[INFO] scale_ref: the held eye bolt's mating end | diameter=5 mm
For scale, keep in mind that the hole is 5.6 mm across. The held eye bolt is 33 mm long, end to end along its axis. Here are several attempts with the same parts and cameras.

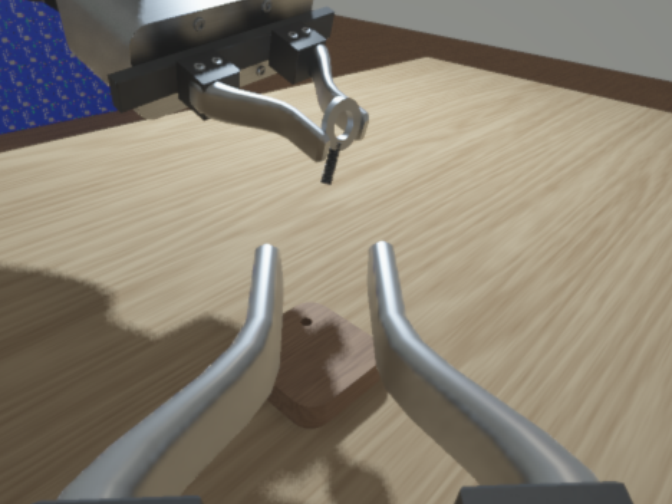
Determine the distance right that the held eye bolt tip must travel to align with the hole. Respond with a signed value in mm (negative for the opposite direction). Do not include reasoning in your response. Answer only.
-6.2

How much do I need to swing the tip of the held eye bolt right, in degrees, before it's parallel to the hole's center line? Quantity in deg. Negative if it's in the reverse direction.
12.1

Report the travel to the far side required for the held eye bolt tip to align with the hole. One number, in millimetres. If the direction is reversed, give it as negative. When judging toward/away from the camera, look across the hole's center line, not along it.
-6.9

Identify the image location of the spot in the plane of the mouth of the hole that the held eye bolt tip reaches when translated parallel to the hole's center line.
(319, 312)

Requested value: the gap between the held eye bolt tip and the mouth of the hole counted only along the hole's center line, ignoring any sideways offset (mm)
66.4 mm

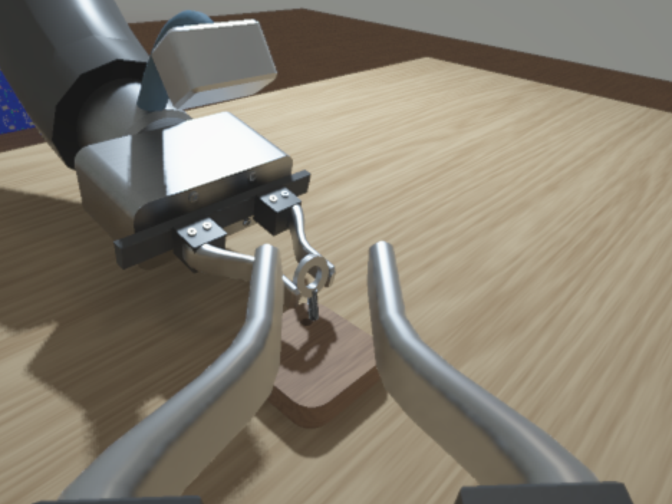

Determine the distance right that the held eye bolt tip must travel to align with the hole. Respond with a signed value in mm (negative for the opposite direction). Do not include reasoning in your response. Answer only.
-3.5

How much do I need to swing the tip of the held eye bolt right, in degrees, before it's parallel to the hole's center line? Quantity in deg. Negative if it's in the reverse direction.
-4.7

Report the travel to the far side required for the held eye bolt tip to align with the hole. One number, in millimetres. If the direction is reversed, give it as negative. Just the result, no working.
-0.7

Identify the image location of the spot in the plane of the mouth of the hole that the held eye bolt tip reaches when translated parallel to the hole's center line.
(313, 320)

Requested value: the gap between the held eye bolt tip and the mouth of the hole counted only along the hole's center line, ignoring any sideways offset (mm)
1.8 mm

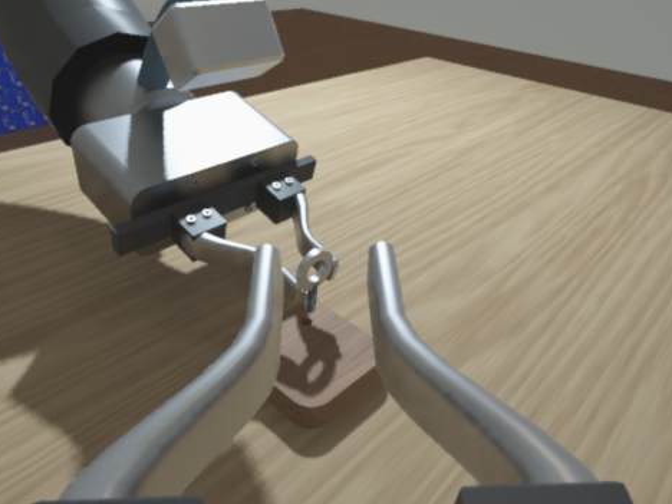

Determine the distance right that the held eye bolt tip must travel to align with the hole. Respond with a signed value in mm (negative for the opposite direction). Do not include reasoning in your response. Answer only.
-1.3

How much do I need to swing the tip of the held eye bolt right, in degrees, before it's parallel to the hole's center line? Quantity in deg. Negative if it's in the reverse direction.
3.9

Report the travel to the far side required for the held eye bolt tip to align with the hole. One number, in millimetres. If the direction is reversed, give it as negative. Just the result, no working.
1.2

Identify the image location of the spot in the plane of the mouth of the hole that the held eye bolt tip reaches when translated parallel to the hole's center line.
(309, 323)

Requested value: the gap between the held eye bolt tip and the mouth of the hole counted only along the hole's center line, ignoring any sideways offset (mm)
8.2 mm

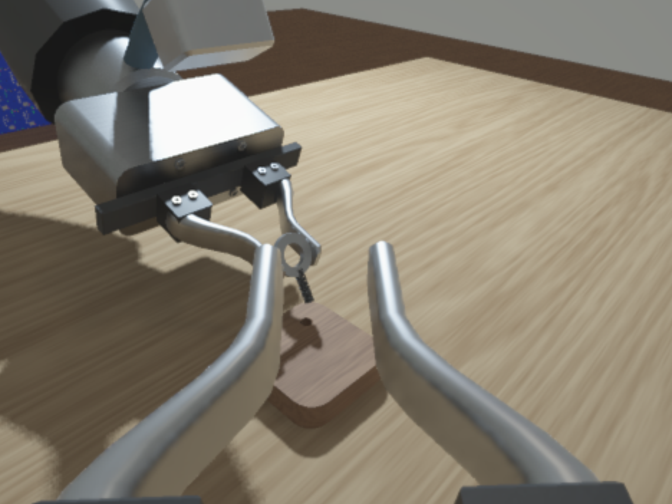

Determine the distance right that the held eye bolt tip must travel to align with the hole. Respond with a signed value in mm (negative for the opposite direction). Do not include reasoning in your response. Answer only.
-1.3

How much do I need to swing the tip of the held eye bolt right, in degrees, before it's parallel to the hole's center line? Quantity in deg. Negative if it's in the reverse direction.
-21.1

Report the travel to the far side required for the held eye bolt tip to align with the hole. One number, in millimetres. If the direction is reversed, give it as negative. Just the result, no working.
-0.8

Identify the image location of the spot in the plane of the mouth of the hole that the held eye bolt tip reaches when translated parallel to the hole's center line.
(309, 320)

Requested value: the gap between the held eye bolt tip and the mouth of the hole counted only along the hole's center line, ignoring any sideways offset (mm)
11.3 mm

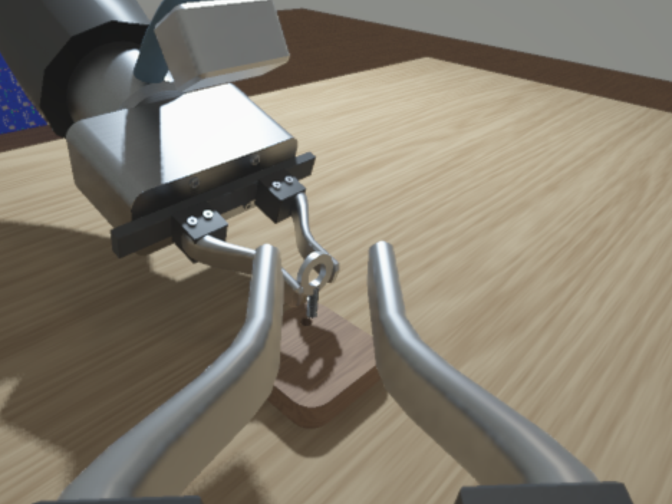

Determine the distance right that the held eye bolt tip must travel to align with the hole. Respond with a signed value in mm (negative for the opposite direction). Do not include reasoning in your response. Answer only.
-2.5

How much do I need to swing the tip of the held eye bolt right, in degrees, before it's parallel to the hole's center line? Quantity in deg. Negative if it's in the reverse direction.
1.7

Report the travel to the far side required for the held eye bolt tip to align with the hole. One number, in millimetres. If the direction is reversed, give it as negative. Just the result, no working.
2.6

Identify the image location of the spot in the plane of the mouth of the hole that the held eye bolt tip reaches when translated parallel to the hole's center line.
(311, 325)

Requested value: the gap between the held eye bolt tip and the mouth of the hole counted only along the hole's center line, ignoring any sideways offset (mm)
6.1 mm

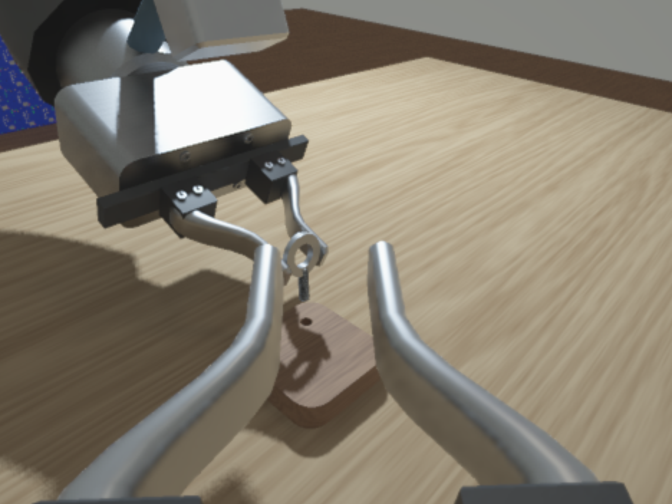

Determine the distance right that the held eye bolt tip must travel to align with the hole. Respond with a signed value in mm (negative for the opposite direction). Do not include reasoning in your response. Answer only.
1.0

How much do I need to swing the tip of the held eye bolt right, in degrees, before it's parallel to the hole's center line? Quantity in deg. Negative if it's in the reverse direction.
-4.1

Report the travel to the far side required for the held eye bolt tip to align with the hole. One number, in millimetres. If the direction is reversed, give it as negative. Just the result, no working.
-1.3

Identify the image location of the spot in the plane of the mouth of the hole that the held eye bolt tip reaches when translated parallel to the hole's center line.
(304, 319)

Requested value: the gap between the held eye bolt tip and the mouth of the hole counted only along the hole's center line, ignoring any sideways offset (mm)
12.4 mm

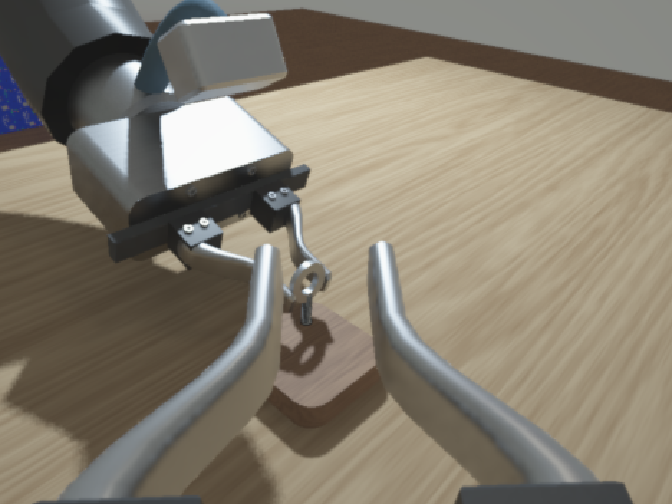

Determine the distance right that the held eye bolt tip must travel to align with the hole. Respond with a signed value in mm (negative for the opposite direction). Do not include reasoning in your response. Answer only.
0.0

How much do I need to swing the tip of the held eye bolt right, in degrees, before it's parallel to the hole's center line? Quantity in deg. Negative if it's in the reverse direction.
0.0

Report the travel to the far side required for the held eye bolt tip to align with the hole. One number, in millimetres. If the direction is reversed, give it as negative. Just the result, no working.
0.0

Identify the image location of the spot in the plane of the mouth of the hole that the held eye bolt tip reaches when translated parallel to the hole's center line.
(306, 321)

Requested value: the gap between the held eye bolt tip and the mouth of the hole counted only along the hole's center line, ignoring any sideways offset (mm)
0.2 mm

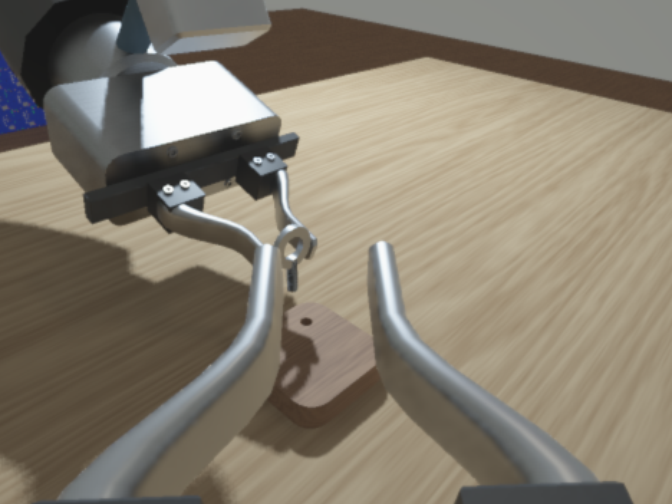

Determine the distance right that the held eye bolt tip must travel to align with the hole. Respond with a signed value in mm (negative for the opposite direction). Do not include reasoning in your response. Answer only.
6.6

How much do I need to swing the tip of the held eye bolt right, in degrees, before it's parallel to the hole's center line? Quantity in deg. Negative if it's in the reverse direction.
-0.9

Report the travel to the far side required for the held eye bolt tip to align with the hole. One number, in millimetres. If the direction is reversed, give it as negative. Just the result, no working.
-3.6

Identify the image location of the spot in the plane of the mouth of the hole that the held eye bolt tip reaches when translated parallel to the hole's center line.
(292, 316)

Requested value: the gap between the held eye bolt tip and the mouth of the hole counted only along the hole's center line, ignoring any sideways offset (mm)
16.0 mm
